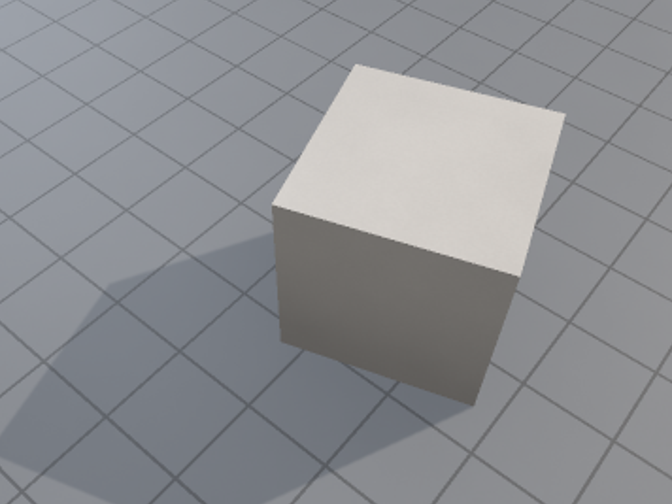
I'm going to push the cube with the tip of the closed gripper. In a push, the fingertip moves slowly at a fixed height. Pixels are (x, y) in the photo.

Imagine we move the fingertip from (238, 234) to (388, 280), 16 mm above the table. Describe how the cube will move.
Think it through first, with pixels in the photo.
In the photo, it goes mostly right.
The center of mass is at (414, 234). Projected to the push's height, it's at (410, 260).
The push's line passes below the center of mass.
Pushing right, below the center of mass, turns it counterclockwise.
Answer: It slides, and turns counterclockwise by about 35° (seen from above).
